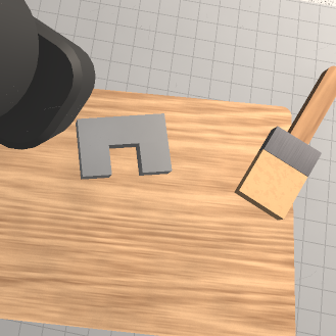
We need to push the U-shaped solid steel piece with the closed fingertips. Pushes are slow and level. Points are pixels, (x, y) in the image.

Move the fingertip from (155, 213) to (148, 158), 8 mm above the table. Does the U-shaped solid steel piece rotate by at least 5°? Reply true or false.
true
